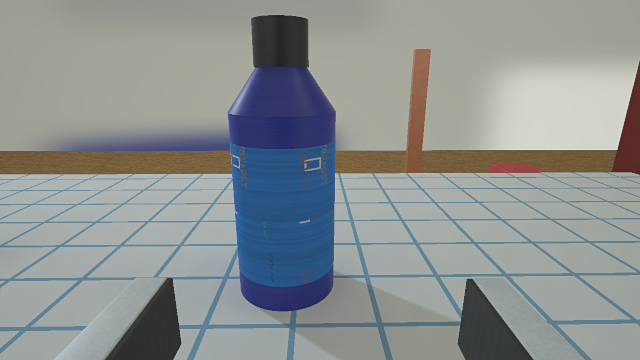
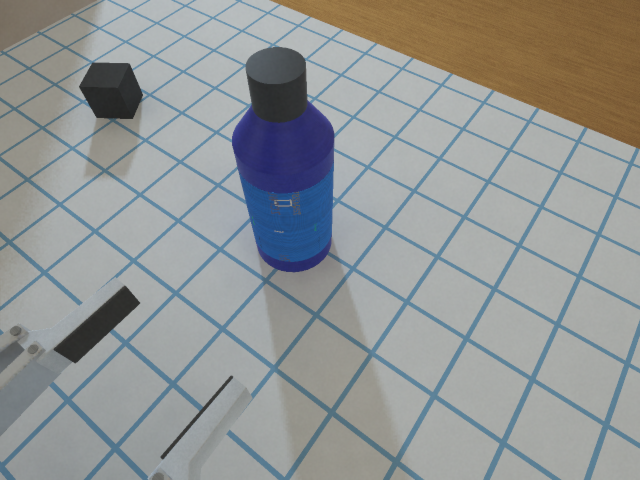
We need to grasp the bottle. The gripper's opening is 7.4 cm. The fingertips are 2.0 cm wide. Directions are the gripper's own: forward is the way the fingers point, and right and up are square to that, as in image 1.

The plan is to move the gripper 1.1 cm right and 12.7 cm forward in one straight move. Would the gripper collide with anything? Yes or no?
Yes

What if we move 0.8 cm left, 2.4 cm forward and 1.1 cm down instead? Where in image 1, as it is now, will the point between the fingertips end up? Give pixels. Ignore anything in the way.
(296, 294)

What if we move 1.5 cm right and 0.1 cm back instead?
(379, 315)

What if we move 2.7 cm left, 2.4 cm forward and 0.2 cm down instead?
(238, 268)

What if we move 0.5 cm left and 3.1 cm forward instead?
(304, 253)
